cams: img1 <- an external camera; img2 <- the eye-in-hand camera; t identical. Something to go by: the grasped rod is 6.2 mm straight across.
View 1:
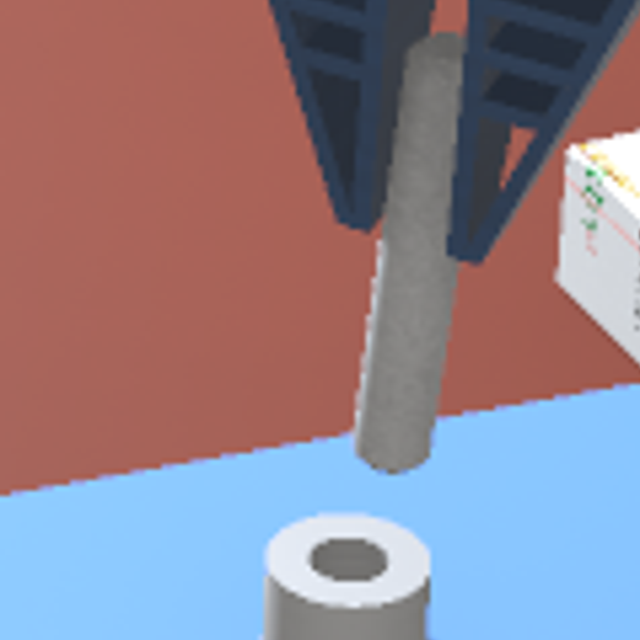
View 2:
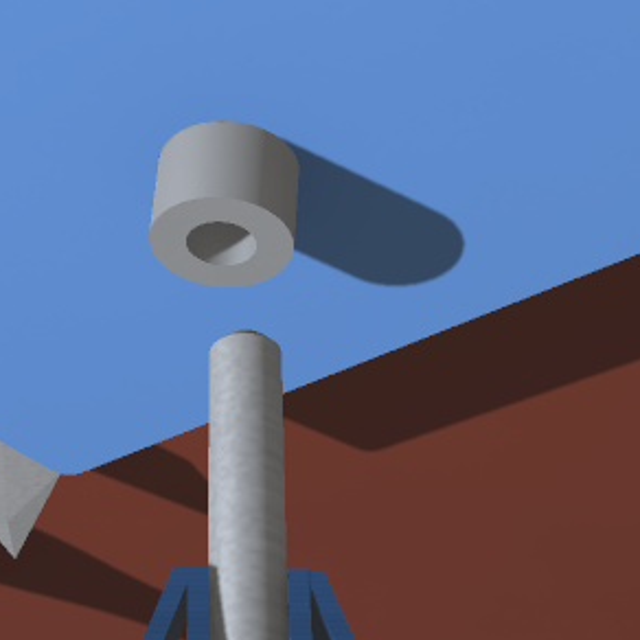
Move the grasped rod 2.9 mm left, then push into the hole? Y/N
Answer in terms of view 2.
No. Swing the grasped rod's back end 4° left, pivoting on its leading end. Then make that move, and guide it straight in.
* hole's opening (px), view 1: (348, 559)
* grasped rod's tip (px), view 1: (389, 458)
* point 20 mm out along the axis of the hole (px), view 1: (359, 350)
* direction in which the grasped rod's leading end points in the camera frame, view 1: [-0.03, 0.81, 0.58]
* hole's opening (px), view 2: (221, 244)
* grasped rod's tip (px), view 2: (245, 343)
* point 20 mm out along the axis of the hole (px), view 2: (202, 433)
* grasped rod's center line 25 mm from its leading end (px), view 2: (247, 611)
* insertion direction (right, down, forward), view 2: [0.09, -0.83, 0.55]
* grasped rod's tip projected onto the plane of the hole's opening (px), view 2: (253, 246)
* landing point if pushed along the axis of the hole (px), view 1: (383, 568)
